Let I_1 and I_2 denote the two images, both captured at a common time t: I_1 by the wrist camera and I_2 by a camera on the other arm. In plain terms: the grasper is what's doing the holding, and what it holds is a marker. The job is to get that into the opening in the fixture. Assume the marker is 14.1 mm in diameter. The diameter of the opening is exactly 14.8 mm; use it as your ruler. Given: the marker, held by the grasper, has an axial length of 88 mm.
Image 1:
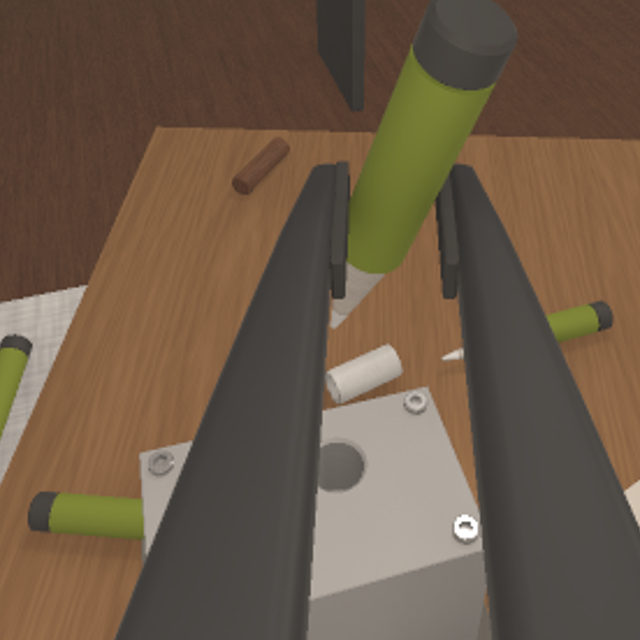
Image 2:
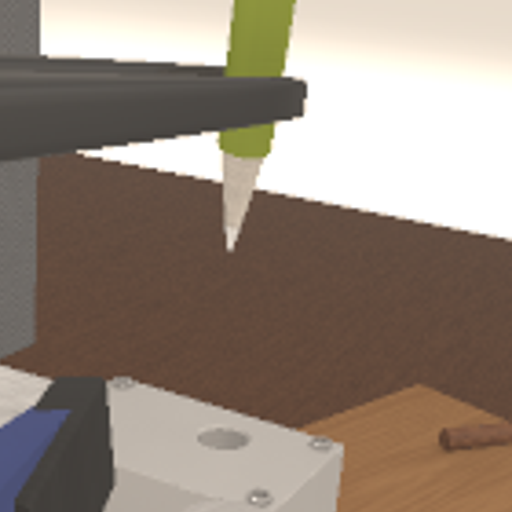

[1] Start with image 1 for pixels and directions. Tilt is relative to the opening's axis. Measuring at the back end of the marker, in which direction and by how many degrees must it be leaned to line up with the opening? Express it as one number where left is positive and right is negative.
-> +14°

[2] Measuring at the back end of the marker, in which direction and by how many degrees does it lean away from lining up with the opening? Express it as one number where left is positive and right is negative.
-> -14°

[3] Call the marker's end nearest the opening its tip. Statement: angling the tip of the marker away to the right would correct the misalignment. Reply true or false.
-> true

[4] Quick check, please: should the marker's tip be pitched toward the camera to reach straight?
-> Yes

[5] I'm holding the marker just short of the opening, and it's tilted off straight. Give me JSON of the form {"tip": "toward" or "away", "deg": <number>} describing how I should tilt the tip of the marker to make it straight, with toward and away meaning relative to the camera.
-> {"tip": "toward", "deg": 12}

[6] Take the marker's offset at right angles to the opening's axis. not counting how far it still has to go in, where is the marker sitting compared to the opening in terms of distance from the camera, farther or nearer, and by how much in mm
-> nearer, 4 mm

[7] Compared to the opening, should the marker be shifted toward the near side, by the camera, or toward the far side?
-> Toward the far side, 4 mm.

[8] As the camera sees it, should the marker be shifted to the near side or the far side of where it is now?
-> the far side
